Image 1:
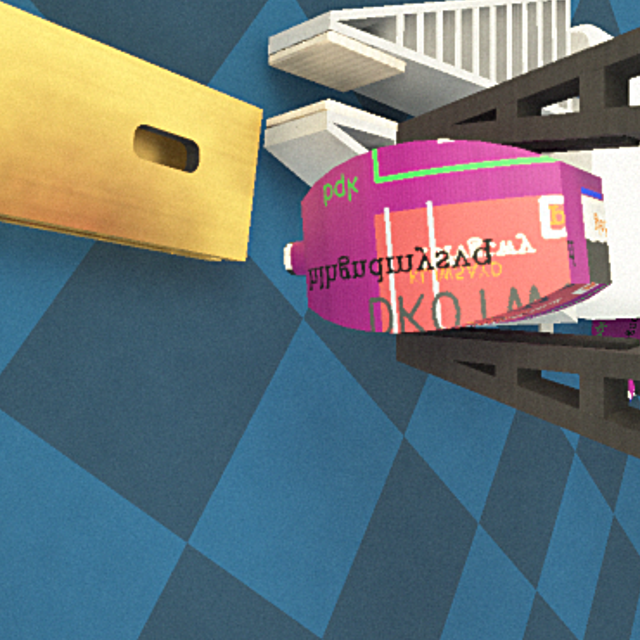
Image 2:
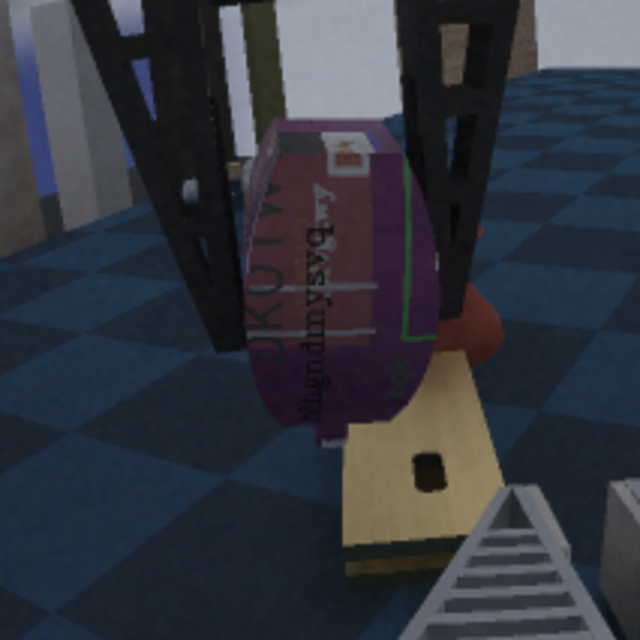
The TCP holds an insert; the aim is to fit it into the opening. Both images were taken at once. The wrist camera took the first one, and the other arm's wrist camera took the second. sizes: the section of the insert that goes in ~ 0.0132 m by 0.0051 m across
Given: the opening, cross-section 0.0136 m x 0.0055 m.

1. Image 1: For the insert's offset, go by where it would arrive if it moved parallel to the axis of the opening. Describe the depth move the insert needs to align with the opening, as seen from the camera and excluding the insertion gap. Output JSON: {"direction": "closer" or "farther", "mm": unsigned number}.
{"direction": "closer", "mm": 11.0}
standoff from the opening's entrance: 19.0 mm
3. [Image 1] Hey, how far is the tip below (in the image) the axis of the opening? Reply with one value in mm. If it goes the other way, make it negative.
18.3
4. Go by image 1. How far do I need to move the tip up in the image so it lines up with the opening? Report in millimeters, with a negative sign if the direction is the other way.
18.3
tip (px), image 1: (308, 259)
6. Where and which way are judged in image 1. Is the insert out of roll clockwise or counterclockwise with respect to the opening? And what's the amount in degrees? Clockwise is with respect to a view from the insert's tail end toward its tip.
counterclockwise, 6.8°
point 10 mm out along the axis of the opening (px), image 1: (211, 144)
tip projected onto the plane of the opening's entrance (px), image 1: (223, 258)
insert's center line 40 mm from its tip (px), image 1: (554, 230)
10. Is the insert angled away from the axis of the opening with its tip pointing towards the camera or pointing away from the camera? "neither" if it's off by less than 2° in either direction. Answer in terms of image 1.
towards
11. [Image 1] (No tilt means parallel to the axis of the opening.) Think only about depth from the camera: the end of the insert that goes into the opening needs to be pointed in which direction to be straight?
Away from the camera
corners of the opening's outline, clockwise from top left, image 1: (135, 120), (201, 143), (197, 175), (131, 155)
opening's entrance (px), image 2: (429, 471)
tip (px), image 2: (328, 423)
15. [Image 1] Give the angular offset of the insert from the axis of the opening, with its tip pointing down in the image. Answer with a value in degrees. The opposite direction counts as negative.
5.9
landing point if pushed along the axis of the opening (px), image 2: (340, 526)
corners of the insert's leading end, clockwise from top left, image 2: (308, 403), (339, 401), (348, 446), (315, 447)
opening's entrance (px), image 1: (167, 149)
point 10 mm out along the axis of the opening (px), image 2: (425, 421)
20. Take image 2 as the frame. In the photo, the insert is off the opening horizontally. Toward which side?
The left side
